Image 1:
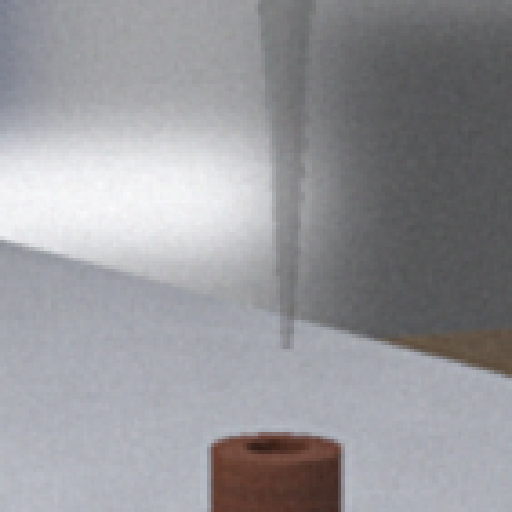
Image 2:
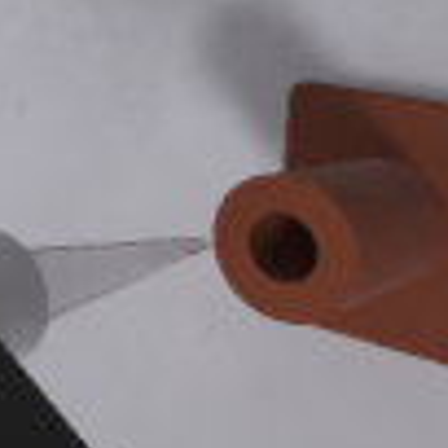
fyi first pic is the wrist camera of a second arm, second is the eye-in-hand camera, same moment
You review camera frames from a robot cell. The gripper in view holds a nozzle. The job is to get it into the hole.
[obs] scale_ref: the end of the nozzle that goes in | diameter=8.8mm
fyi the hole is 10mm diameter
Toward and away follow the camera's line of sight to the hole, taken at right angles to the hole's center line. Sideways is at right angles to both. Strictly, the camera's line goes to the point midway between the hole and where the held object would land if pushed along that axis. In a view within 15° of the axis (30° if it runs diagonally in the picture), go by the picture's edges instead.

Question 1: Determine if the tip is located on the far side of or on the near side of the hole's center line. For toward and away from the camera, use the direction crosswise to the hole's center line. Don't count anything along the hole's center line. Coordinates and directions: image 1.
Far side

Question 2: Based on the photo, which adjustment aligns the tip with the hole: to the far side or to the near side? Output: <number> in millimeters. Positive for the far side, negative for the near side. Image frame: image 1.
-5.5

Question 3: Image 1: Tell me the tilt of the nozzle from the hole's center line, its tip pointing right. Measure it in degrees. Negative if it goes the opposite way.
+0.3
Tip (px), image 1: (286, 345)
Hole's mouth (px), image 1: (276, 446)
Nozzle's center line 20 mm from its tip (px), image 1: (287, 217)
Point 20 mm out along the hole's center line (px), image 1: (277, 319)
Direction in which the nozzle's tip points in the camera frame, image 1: [0.02, 0.98, 0.21]
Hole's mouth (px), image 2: (282, 247)
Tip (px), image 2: (203, 242)
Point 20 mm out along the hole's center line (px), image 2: (230, 262)
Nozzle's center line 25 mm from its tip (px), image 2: (122, 263)
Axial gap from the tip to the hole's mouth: 15.1 mm
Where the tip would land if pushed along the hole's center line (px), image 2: (243, 233)
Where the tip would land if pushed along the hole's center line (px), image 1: (285, 439)

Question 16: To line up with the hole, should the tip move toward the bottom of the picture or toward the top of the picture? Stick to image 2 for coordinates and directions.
Down

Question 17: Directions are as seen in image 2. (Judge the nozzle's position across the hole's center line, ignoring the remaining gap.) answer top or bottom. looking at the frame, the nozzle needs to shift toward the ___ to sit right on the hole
bottom

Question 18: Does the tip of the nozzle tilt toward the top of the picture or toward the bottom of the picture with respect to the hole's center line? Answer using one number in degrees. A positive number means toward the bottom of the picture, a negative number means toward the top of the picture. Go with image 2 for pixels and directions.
-0.3

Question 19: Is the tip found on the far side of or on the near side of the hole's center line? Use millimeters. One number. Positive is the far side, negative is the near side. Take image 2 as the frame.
+4.8

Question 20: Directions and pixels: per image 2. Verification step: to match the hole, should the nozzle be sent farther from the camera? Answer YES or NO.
NO
